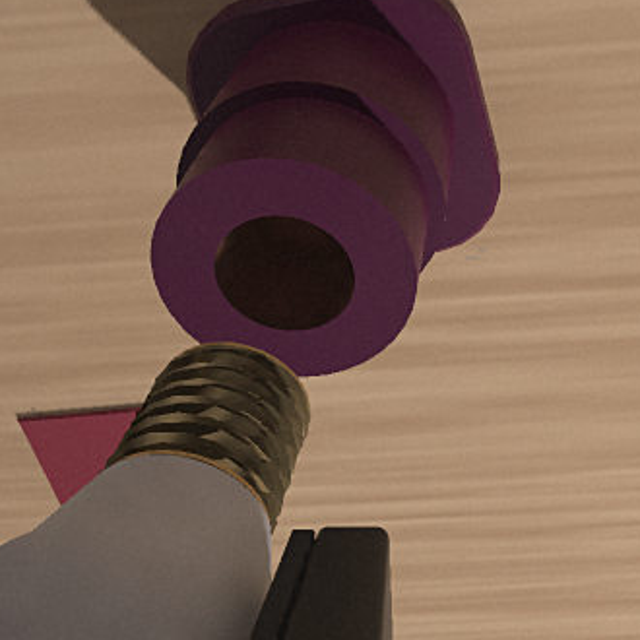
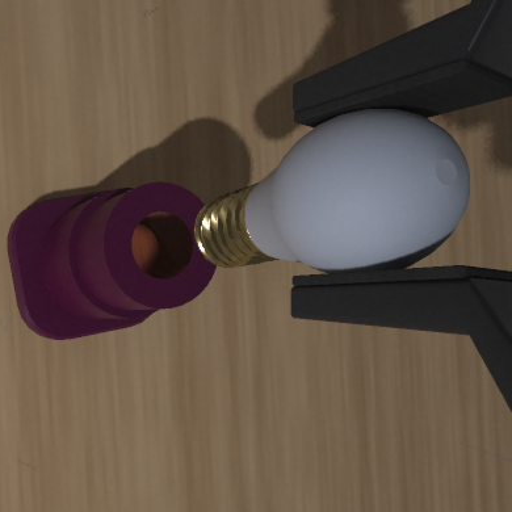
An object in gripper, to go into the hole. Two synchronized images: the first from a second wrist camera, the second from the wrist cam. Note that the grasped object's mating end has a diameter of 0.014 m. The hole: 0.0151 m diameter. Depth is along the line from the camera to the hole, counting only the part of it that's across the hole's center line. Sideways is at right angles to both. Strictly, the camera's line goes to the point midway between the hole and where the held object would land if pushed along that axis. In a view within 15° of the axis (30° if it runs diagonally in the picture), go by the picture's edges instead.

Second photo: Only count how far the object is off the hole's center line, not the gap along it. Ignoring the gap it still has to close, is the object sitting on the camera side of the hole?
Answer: No
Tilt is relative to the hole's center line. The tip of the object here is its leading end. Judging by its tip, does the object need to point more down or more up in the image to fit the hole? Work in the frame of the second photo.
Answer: up
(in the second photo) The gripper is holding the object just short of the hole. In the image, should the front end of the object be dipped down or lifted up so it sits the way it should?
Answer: up
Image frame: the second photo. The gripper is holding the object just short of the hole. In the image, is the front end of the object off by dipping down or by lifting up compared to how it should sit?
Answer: down
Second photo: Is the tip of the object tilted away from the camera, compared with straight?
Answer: No
